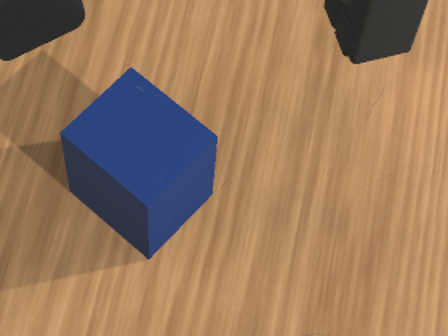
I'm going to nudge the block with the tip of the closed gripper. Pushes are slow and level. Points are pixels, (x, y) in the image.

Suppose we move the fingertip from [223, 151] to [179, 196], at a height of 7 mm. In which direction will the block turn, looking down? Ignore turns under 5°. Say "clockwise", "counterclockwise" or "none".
clockwise
